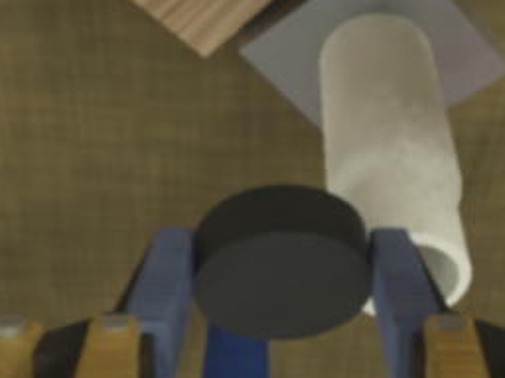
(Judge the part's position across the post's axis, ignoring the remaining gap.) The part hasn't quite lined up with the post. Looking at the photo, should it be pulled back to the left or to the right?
It should be pulled back to the right.
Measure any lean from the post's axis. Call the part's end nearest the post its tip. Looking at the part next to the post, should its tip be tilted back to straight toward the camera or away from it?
Its tip should be tilted back away from the camera.
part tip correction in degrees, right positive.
2
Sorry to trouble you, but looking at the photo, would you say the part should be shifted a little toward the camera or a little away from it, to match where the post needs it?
away
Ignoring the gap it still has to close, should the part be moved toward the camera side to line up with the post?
No
